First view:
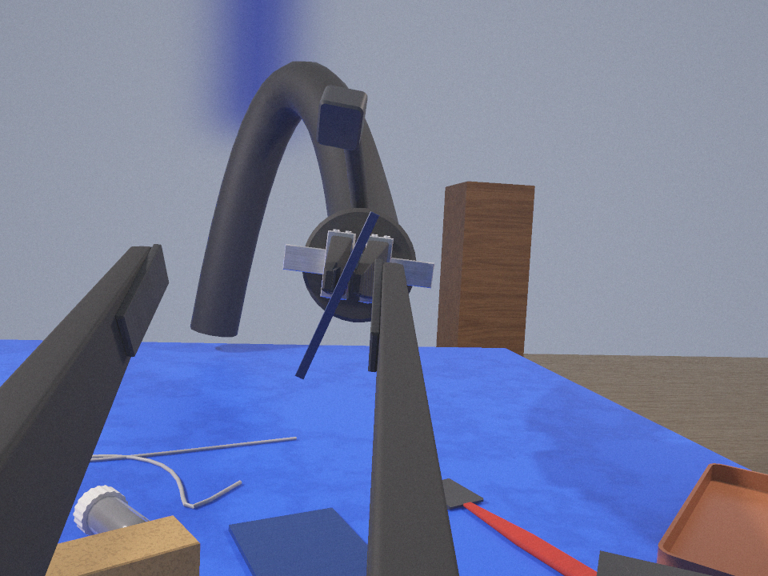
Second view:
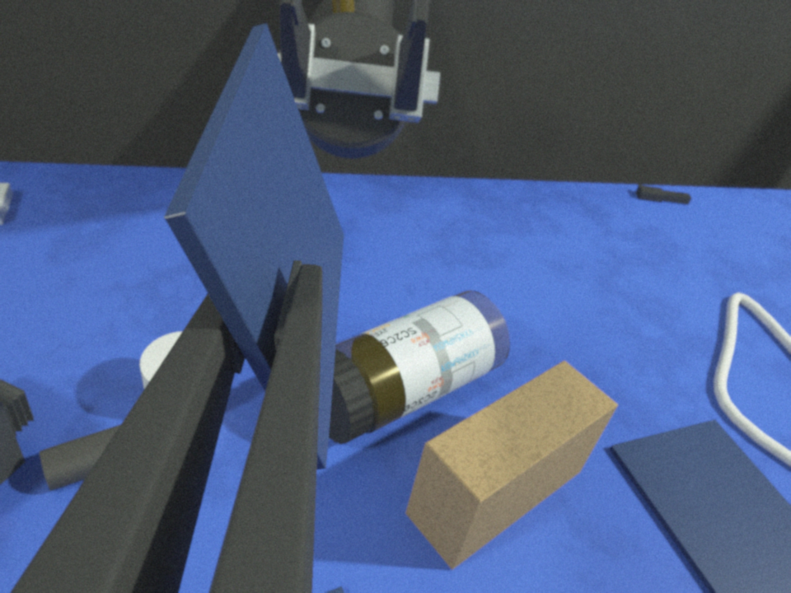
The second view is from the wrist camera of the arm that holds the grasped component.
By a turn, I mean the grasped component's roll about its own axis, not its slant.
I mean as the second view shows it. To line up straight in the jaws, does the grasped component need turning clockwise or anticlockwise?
Clockwise

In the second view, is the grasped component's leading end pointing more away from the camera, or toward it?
Away

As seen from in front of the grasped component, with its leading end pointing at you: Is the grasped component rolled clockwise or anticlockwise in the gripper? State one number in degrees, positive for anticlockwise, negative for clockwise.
-18

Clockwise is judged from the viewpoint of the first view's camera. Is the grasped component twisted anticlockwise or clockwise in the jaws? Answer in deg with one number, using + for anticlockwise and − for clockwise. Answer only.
-18
